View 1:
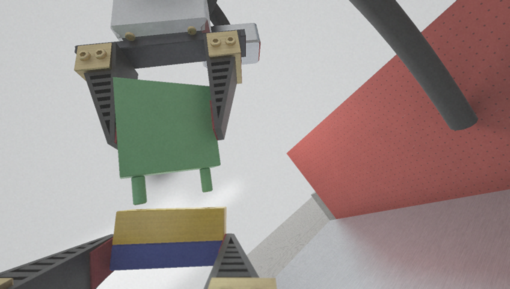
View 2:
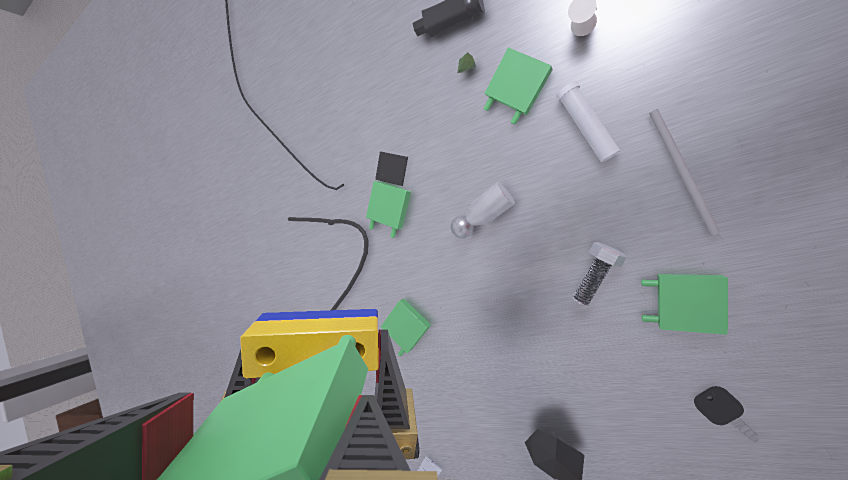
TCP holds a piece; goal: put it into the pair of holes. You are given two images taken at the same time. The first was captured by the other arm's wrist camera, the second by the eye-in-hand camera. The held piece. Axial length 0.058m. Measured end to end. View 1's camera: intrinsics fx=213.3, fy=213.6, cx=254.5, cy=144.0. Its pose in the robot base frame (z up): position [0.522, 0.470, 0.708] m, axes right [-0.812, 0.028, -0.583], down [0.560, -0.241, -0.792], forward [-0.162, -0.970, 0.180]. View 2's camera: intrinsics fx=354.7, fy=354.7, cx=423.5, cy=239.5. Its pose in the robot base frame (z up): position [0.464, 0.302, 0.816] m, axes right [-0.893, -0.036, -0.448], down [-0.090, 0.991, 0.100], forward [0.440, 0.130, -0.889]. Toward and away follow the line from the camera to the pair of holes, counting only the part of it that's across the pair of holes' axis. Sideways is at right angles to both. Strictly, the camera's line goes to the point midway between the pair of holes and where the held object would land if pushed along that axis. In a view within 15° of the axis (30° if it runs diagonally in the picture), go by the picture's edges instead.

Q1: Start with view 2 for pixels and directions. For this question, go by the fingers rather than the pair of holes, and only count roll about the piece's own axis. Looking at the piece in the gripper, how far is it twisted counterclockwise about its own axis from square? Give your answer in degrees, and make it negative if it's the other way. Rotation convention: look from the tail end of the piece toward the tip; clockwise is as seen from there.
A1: 27.7
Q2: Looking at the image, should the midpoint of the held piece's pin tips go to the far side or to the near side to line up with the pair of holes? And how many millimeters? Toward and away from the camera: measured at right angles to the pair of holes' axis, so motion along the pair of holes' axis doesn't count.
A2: 0 mm
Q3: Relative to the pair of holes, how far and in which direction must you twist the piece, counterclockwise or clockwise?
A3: Twist it 27.7° clockwise.
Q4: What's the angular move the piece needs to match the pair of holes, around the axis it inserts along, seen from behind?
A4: 27.7 degrees clockwise
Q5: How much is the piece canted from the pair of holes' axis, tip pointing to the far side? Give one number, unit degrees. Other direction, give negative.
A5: -7.6
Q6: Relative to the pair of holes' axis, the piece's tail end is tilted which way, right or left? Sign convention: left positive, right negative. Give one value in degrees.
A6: 5.3
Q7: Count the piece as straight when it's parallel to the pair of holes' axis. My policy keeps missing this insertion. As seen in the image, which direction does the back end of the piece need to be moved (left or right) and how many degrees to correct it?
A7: Right, 5.3 degrees
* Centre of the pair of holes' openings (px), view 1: (175, 208)
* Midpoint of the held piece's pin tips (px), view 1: (176, 197)
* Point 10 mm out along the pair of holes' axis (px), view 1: (177, 187)
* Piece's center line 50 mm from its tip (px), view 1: (166, 101)
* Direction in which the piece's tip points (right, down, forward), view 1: [0.16, 0.98, -0.14]
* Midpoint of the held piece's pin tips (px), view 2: (308, 360)
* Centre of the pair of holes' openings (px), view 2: (311, 353)
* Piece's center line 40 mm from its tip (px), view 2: (254, 453)
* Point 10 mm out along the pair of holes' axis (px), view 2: (305, 367)
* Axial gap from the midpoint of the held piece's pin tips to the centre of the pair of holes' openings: 5 mm
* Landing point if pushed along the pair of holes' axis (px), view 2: (311, 353)
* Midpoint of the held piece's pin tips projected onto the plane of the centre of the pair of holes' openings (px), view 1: (176, 208)
